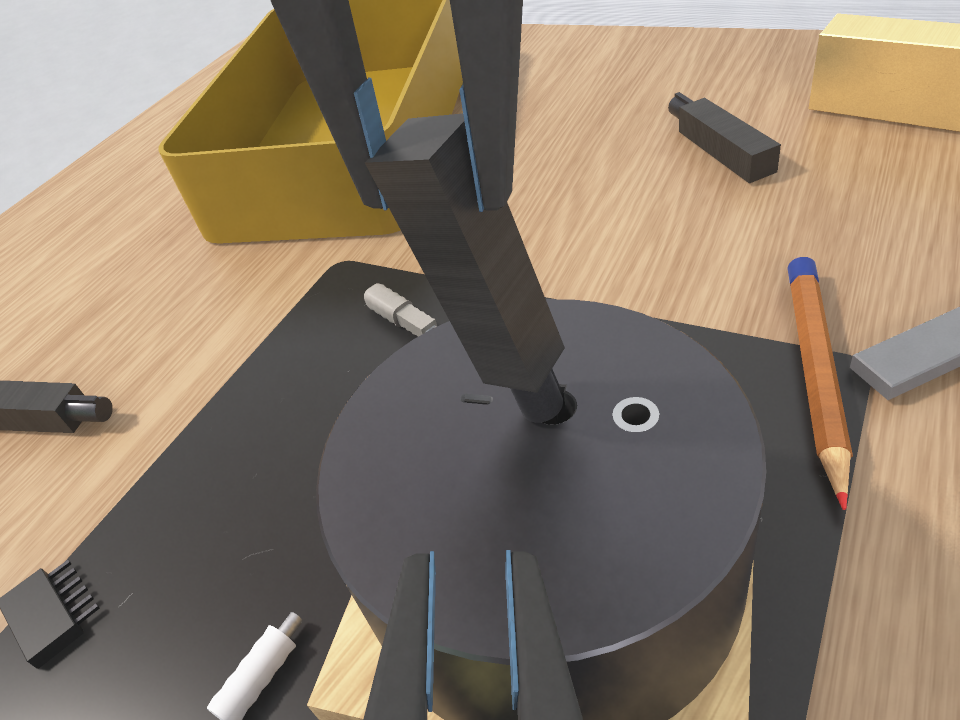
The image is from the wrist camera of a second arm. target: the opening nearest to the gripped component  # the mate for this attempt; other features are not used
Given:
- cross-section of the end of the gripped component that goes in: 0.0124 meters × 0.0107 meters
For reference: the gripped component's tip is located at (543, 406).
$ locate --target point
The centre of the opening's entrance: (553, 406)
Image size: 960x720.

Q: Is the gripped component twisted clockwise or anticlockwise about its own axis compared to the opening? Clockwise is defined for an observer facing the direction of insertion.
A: clockwise
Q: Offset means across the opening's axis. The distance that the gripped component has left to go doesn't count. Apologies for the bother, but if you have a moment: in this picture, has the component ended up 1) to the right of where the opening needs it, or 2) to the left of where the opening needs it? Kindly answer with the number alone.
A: 2
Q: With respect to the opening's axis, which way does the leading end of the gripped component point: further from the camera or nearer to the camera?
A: nearer
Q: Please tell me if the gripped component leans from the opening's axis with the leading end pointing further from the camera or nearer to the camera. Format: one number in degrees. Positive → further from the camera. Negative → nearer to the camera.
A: -4
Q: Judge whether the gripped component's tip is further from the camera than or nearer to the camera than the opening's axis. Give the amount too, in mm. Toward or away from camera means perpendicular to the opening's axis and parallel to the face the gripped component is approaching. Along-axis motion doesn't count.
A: 1.3 mm nearer
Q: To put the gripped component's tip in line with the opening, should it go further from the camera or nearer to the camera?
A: further
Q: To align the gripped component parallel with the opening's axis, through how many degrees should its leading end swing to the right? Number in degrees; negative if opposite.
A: -11
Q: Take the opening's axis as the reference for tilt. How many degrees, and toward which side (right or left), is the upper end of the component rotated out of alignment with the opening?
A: 11° to the left
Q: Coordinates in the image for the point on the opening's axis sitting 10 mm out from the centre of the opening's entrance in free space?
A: (549, 379)
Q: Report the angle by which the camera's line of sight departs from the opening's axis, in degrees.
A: 41
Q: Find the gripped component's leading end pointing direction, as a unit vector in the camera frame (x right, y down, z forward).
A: [0.36, 0.70, 0.62]
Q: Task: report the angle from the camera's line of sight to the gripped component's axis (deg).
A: 46
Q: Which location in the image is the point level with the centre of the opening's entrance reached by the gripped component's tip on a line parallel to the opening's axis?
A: (543, 411)
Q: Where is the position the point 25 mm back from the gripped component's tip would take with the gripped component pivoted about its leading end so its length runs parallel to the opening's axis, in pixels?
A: (531, 334)
